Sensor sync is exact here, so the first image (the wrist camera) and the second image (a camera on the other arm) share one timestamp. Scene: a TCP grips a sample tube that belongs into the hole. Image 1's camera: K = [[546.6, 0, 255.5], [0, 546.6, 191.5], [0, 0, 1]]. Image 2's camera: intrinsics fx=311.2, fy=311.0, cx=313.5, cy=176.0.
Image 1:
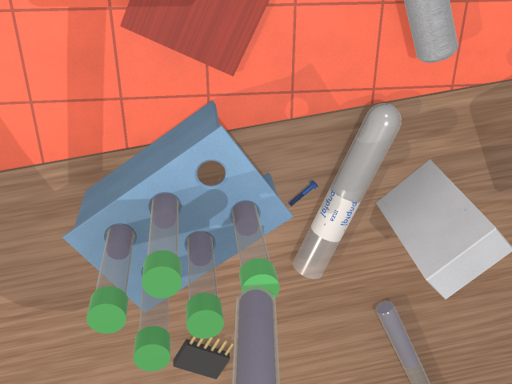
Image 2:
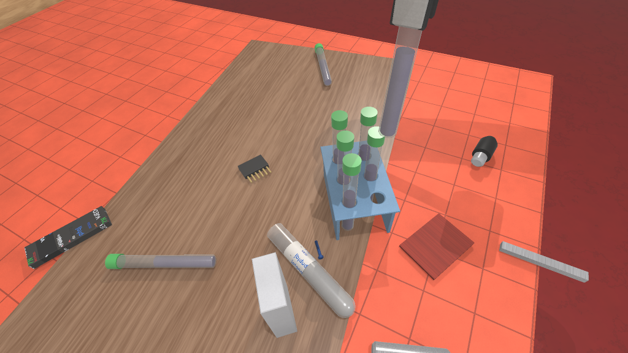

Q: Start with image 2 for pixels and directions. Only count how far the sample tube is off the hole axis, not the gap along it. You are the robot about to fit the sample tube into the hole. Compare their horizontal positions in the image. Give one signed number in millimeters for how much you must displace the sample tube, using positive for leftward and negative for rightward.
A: -1.9 mm

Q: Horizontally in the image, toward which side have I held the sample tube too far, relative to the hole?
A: The left.

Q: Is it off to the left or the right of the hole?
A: left

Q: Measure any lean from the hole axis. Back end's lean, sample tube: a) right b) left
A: a

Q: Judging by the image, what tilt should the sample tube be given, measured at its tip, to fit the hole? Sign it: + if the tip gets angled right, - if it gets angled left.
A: 2°

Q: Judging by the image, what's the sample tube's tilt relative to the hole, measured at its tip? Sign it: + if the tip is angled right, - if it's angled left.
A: -2°

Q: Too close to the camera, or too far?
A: Too close.

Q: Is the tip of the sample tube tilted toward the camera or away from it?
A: toward

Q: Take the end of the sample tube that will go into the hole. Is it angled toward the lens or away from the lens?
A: Toward the lens

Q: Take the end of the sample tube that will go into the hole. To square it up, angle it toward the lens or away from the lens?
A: Away from the lens
